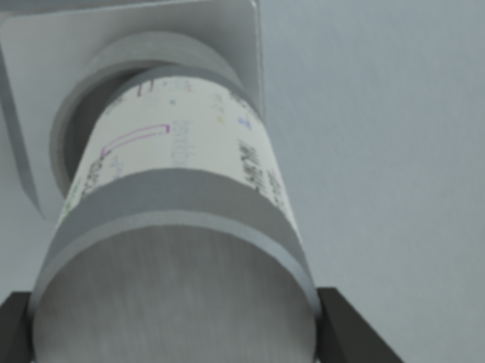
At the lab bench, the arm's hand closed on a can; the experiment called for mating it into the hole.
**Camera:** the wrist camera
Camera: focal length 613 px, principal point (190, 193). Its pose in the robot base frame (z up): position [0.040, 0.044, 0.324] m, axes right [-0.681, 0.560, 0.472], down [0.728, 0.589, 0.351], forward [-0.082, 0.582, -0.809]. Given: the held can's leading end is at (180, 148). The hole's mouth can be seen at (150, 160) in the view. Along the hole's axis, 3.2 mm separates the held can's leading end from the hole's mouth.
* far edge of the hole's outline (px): (137, 234)
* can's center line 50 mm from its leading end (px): (178, 213)
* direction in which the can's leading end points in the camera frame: [0.00, -0.45, 0.89]
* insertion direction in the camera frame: [0.04, -0.45, 0.89]
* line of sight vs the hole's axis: 25°
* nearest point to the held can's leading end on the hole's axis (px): (150, 163)
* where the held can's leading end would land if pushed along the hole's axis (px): (180, 145)
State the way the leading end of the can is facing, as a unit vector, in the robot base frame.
[-0.40, 0.25, -0.88]
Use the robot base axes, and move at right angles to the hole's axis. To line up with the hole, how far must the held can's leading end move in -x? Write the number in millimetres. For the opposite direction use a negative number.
-11
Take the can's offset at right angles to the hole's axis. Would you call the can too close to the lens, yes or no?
Yes
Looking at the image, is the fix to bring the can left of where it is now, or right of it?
The fix is to bring it left.
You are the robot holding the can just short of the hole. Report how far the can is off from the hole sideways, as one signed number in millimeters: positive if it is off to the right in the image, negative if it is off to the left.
+10 mm
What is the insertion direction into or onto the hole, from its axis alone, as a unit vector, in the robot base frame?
[-0.43, 0.27, -0.86]
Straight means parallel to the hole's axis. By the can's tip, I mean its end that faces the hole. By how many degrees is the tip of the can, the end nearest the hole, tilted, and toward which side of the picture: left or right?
2° to the left
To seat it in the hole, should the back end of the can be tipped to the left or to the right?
left
